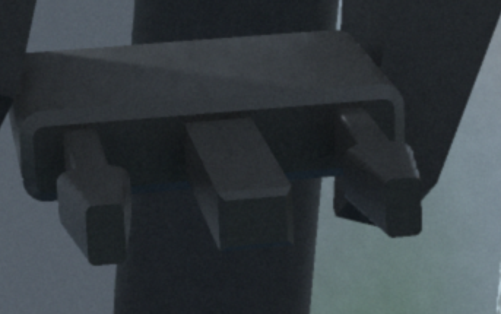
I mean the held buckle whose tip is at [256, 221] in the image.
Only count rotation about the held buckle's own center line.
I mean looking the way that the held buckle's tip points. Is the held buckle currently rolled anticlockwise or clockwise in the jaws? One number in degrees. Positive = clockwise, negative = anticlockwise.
19
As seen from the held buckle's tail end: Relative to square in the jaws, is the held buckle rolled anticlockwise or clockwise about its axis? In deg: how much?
19° clockwise
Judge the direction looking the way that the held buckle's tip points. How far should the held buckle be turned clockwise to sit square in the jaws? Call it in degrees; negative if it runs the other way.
-19
